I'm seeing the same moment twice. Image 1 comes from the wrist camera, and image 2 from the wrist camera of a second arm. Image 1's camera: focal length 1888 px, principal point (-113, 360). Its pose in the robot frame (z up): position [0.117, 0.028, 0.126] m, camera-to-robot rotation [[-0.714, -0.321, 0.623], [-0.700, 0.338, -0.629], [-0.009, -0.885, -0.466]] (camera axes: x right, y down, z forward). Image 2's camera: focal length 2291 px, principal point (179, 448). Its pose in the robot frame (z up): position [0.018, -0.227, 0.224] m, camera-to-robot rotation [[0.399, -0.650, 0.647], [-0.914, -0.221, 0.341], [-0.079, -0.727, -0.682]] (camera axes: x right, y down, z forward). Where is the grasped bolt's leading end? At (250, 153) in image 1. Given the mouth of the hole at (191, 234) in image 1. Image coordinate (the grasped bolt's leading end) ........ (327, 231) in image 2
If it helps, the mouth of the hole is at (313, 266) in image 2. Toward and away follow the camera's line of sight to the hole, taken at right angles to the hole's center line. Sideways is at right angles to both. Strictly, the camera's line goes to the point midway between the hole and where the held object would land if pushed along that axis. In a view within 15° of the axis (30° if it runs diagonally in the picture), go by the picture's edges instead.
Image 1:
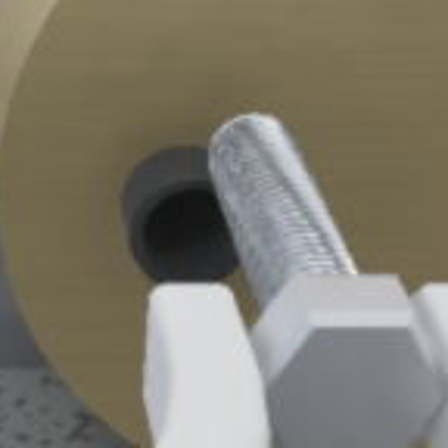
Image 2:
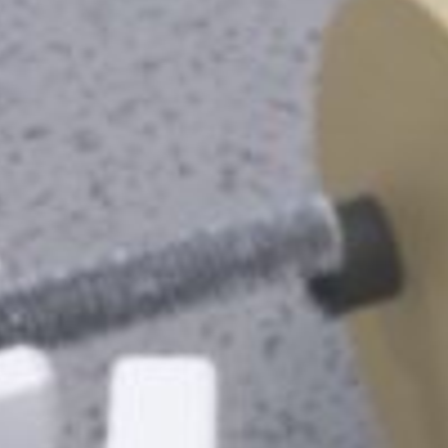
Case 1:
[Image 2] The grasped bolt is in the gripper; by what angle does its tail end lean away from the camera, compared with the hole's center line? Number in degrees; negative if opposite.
0

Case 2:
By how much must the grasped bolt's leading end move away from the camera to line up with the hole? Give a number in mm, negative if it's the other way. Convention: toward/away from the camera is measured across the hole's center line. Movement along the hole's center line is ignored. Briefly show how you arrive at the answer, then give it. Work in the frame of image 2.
Image 2: tip at (327, 231), hole at (313, 266)
Image 1: tip at (250, 153), hole at (191, 234)
Let g be the gap along the axis, d the offset away from image 2's camera, and s the offset downward in image 2
s ≈ -3.7 mm
In image 2 it looks -2.9 mm out along the axis: 0.96 g + 0.28 d = -2.9
In image 1 it looks 8.9 mm across the axis (right is positive): -0.94 d + 0.35 s = 8.9
Solving: g = 0.1 mm, d = -10.8 mm
Answer: 10.8
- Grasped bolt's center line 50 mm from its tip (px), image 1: (339, 365)
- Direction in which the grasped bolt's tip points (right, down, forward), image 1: [0.01, -0.47, 0.88]
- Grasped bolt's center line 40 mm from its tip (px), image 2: (21, 321)
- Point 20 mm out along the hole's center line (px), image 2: (168, 309)
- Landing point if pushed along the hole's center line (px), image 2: (329, 230)
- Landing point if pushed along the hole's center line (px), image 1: (250, 153)

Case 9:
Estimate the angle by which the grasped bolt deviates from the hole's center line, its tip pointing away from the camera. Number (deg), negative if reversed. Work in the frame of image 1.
0

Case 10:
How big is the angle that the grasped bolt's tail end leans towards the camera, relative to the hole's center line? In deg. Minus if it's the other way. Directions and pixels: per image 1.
0
